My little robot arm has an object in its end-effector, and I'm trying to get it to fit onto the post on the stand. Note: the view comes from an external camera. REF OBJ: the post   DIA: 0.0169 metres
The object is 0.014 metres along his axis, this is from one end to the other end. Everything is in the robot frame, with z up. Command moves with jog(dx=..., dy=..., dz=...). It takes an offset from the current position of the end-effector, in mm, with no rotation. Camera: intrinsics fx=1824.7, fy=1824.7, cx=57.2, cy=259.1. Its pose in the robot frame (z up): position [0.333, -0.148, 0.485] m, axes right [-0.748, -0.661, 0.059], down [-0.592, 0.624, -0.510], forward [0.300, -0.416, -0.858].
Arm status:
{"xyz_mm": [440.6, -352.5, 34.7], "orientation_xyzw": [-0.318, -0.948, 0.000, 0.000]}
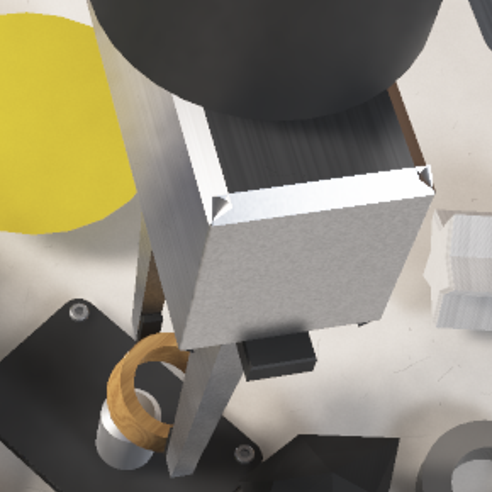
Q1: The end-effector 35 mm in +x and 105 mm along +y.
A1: jog(dx=35.0, dy=105.0, dz=0.0)
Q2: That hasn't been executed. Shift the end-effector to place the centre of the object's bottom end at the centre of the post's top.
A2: jog(dx=4.2, dy=5.8, dz=-4.7)
